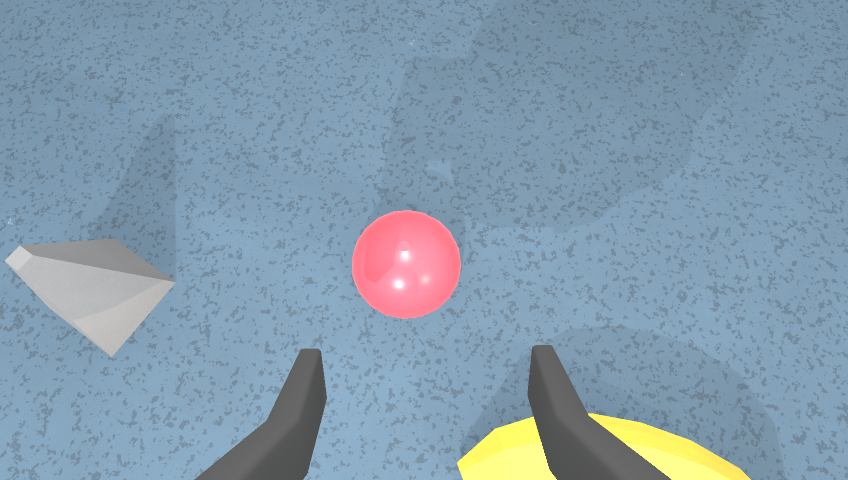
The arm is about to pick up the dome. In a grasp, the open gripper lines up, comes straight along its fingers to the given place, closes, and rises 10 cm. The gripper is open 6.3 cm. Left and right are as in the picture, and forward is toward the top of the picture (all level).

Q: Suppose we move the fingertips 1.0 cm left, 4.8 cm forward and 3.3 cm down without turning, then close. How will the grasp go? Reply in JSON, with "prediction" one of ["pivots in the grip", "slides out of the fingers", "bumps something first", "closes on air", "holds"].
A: {"prediction": "slides out of the fingers"}

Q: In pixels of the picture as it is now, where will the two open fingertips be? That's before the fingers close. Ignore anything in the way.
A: [325, 260] and [479, 258]
